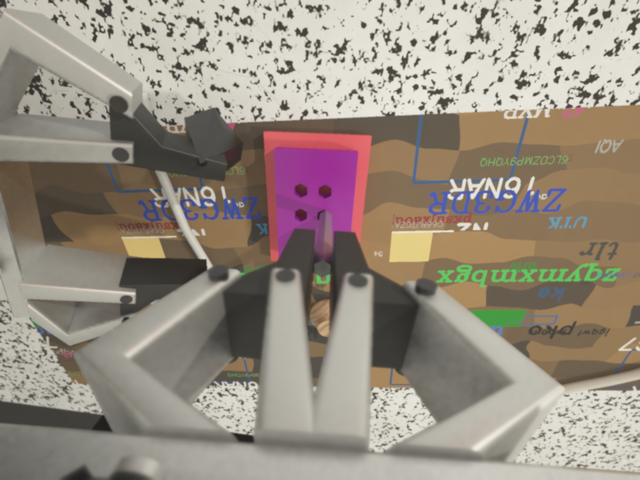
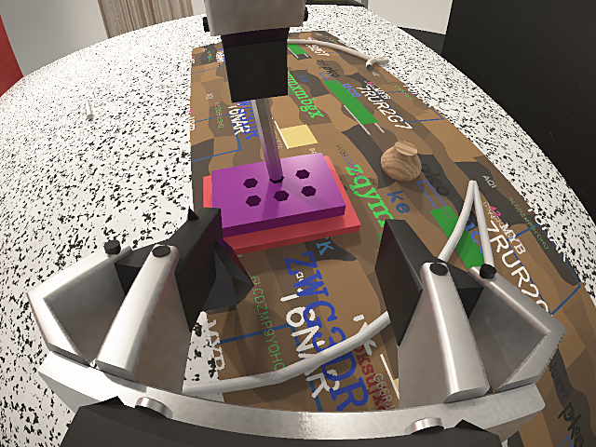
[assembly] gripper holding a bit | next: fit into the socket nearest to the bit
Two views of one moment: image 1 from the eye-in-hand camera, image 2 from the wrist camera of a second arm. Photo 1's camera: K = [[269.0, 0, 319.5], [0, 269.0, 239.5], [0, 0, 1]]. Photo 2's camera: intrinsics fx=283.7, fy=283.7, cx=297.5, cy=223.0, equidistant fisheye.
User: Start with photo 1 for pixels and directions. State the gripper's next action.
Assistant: Swing the bit's rear end 5° to the far side, pivoting on its tip. Shift the bit 1.0 mm left. Then push it straight in.
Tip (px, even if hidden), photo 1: [325, 216]
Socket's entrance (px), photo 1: [323, 216]
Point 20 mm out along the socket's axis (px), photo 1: [322, 232]
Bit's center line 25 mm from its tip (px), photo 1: [324, 233]
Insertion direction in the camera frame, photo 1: [0.04, -0.45, 0.89]
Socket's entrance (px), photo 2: [276, 178]
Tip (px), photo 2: [276, 176]
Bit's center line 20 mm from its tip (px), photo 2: [269, 144]
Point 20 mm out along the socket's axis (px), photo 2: [274, 146]
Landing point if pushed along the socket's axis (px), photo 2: [276, 177]
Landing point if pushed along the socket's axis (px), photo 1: [325, 216]
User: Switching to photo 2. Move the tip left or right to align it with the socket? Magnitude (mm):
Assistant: 0.2 mm right
